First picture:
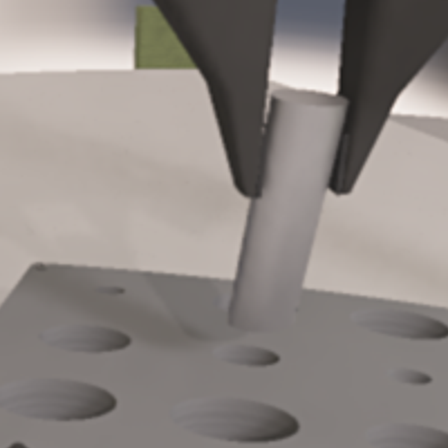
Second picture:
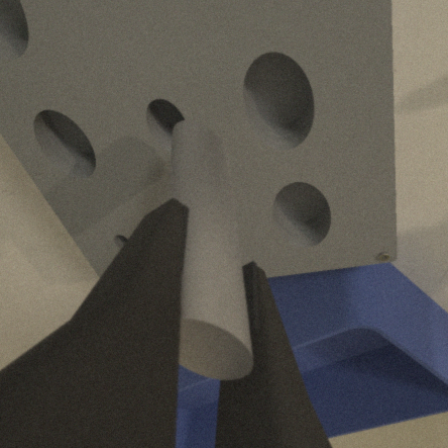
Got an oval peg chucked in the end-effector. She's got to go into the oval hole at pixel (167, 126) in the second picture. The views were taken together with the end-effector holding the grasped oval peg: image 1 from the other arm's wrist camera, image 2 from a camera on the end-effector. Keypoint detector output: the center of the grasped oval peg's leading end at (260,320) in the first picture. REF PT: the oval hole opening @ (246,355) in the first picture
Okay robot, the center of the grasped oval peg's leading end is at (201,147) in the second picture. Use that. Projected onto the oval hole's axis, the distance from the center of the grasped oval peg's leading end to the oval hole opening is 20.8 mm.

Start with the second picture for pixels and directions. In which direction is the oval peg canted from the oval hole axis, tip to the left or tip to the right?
left
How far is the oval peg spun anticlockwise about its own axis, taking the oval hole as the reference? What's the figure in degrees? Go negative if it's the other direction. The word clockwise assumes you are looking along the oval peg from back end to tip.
26
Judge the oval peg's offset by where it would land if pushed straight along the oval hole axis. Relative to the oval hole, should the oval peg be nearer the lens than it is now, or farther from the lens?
Farther
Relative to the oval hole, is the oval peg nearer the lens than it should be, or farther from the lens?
Nearer
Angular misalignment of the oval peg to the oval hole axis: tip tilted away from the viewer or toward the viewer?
away
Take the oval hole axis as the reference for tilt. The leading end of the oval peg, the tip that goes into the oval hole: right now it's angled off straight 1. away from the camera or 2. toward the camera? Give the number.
1
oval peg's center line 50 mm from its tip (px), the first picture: (293,172)
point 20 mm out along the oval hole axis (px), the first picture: (251,300)
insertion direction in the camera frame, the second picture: [0.03, -0.68, 0.74]
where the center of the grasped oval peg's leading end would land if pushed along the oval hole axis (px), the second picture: (205,108)
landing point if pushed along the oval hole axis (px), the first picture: (254,379)
